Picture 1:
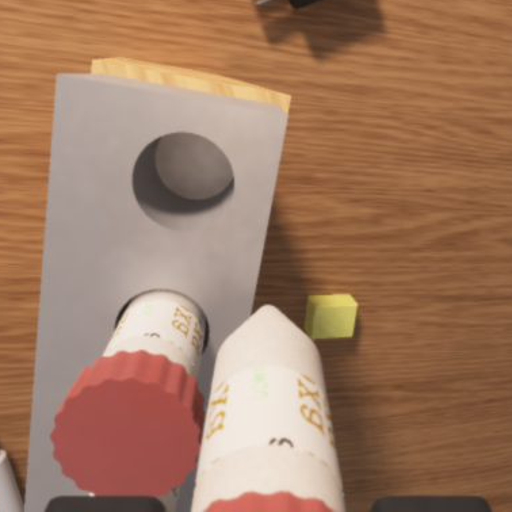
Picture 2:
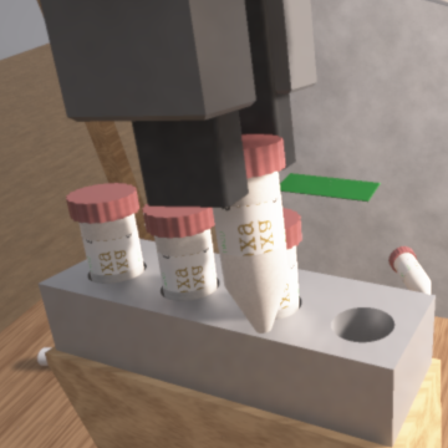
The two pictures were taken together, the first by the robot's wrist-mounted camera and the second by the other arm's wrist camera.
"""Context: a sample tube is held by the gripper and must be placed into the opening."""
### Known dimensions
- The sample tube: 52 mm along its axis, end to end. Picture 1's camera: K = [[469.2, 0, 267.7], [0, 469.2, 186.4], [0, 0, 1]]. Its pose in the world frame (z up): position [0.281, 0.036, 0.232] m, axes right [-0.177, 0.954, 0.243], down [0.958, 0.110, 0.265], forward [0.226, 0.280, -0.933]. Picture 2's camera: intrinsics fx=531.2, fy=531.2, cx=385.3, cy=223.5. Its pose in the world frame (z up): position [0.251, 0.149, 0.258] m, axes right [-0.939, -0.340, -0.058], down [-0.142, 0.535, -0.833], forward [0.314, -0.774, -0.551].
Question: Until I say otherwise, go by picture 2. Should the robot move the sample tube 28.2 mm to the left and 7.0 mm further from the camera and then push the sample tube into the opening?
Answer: Not yet. That move goes the wrong way. Tilt the sample tube's back end 2 deg to the right and 4 deg nearer to the camera, pivoting on its leading end. Move the sample tube 28.2 mm to the right and 7.0 mm further from the camera. Then slide it straight in.
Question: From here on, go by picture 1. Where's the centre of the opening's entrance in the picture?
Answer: (183, 182)
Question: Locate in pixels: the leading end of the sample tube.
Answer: (268, 315)
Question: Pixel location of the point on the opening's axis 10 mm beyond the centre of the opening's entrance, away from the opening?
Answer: (175, 196)
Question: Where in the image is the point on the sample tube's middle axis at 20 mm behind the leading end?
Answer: (268, 390)
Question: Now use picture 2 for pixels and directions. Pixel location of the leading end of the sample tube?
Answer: (263, 329)
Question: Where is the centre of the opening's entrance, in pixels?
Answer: (363, 323)
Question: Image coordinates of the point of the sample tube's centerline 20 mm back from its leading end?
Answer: (254, 262)
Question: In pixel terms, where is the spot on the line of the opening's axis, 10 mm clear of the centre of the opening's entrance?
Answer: (363, 294)
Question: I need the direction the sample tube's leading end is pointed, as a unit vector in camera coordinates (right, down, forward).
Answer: [0.04, 0.94, 0.33]
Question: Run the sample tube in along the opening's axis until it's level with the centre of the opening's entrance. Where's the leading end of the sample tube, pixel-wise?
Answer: (264, 345)
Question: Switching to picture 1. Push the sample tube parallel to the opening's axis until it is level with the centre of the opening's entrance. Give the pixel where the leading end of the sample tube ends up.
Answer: (267, 302)
